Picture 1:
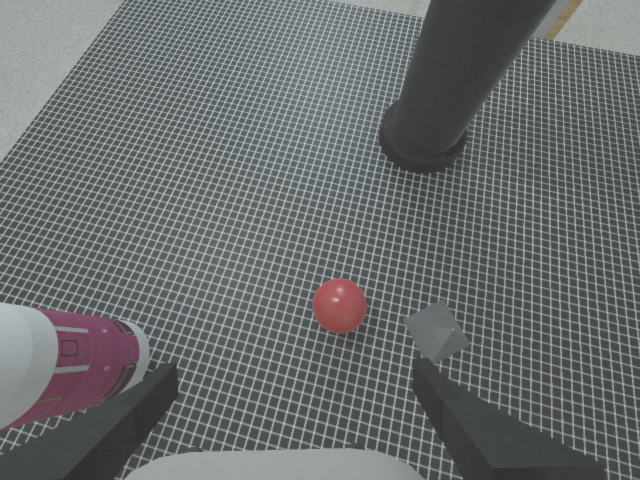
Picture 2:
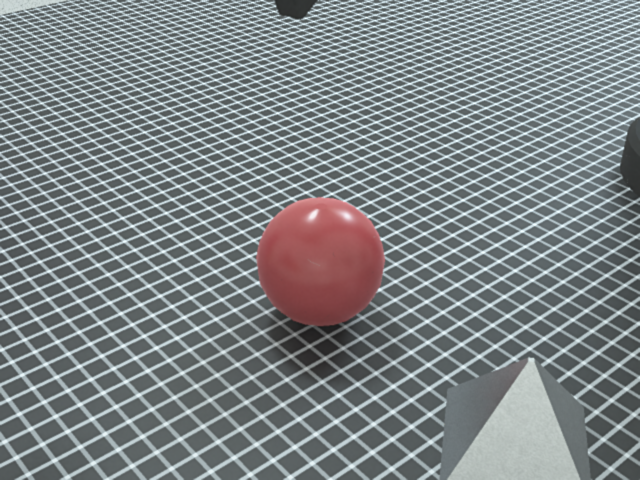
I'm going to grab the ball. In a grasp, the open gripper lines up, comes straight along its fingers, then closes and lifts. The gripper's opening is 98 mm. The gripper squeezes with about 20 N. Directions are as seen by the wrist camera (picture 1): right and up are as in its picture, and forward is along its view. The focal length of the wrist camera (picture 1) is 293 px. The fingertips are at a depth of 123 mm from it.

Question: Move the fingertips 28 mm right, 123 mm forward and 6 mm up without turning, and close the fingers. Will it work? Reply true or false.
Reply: true

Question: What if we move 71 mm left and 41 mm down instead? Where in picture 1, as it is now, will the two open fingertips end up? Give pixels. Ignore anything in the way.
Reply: [8, 478] and [244, 472]

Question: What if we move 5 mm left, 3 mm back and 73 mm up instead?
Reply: [163, 203] and [403, 200]
